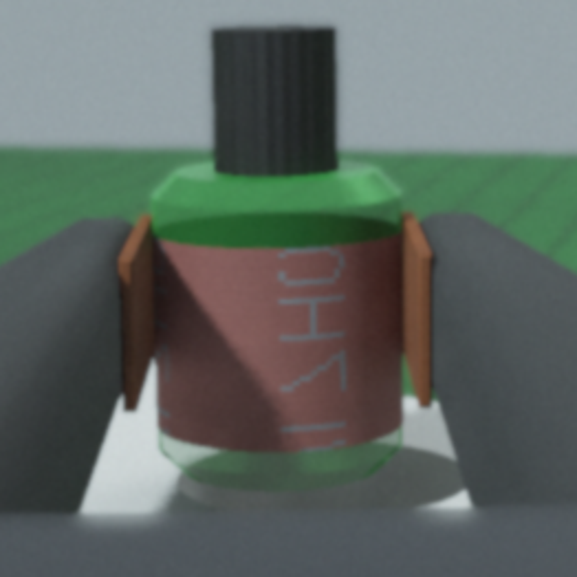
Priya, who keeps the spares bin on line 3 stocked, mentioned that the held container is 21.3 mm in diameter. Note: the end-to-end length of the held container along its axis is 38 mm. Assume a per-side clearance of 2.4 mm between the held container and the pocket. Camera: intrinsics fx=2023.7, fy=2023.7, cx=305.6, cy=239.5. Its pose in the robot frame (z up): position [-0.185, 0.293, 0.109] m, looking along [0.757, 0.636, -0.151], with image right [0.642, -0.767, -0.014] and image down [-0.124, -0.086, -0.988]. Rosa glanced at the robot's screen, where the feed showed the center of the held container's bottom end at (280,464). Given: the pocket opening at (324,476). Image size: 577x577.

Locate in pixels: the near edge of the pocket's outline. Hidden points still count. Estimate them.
(326,518)
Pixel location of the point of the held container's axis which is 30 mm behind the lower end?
(275,119)
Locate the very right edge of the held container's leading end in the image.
(380,463)
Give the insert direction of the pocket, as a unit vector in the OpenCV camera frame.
[0.01, 0.99, 0.15]
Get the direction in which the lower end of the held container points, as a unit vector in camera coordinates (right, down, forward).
[0.01, 0.99, 0.15]
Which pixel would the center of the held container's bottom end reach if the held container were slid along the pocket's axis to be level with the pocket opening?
(281,486)
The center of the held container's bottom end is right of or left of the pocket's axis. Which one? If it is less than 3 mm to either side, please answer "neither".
left
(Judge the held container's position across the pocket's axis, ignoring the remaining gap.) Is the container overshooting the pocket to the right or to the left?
left
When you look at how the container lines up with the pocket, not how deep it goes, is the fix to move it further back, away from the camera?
Yes
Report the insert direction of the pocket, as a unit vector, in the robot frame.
[0.00, 0.00, -1.00]
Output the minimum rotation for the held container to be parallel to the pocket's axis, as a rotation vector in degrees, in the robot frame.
[0, 0, 0]
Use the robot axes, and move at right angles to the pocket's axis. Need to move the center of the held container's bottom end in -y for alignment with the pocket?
yes
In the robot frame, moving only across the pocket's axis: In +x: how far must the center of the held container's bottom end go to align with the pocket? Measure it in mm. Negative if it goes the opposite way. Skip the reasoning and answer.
4.7
